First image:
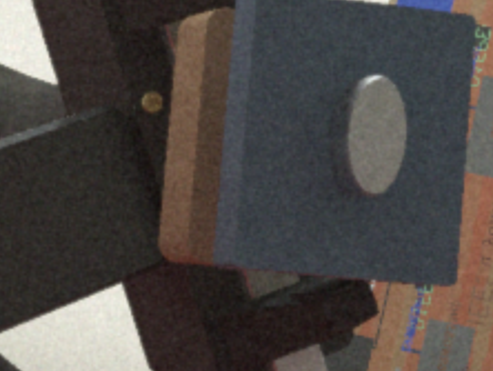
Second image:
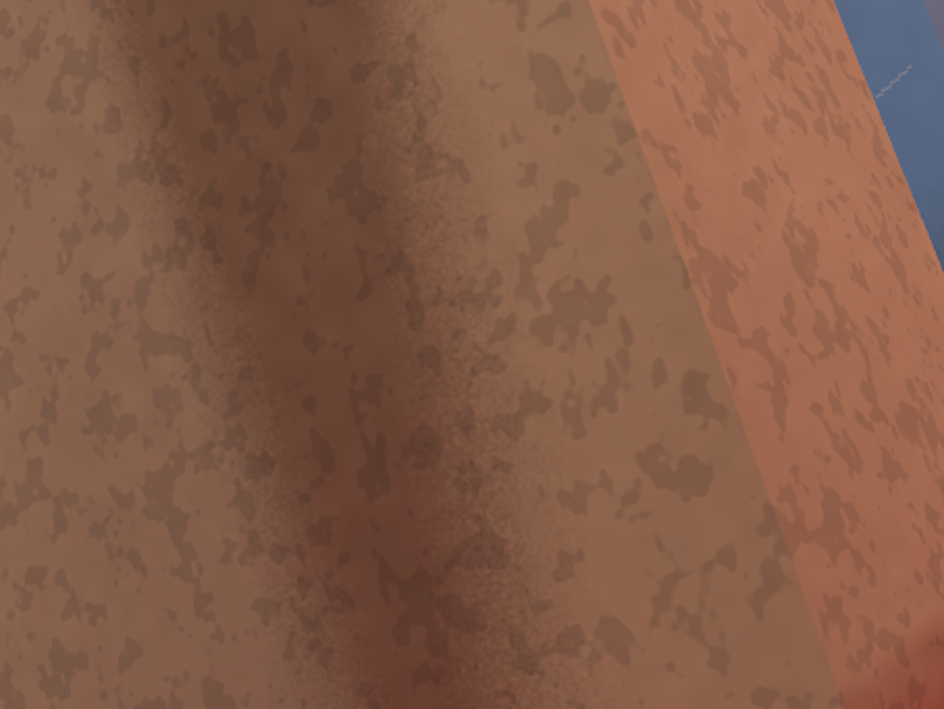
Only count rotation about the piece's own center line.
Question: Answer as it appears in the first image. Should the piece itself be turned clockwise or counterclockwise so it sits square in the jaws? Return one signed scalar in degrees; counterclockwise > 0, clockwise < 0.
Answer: 24
